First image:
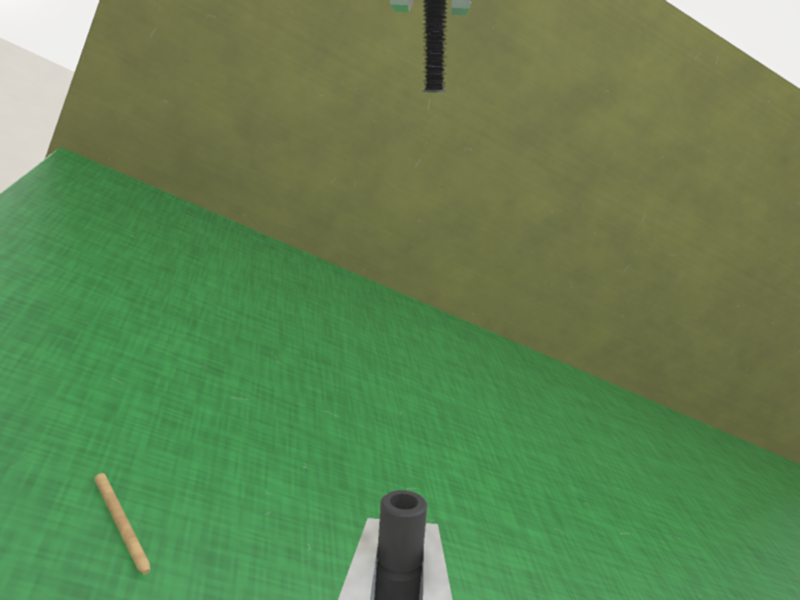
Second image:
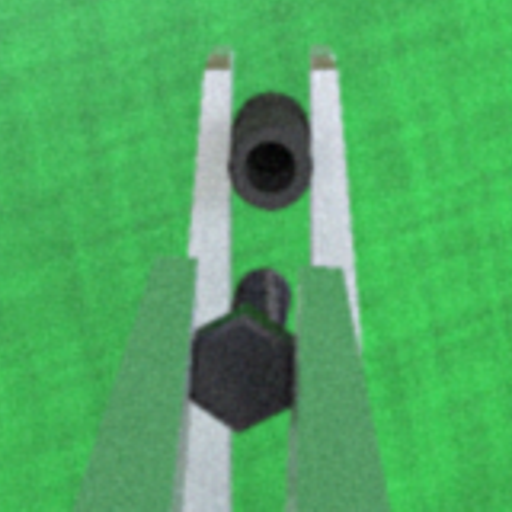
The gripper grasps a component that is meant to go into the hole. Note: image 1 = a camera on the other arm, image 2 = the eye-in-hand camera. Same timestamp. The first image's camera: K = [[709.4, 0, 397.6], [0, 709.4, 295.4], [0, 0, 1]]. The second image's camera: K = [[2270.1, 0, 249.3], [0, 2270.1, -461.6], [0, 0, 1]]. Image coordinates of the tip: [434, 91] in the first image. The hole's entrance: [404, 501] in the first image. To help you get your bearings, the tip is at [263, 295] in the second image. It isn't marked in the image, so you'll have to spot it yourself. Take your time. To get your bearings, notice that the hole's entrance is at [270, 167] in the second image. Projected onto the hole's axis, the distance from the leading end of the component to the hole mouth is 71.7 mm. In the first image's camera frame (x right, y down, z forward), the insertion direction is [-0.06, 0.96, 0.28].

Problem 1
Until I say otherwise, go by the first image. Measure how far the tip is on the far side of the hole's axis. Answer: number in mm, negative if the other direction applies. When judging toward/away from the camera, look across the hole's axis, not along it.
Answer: +4.0
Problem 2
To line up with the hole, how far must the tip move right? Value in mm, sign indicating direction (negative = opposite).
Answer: +0.2
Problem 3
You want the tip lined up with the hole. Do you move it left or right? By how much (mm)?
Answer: 0.2 mm right
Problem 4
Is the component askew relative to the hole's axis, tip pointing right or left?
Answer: Right
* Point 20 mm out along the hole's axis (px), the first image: [411, 400]
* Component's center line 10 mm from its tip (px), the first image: [434, 24]
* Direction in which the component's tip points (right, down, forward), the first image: [0.01, 0.95, 0.30]
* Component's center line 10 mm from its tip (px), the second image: [251, 336]
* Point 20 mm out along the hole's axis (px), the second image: [269, 207]
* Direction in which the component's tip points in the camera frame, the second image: [0.08, 0.07, 0.99]
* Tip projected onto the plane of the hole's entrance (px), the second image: [268, 126]
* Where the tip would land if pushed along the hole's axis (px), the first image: [404, 489]
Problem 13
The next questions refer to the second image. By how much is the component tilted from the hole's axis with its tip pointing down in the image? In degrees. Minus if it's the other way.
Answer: -2
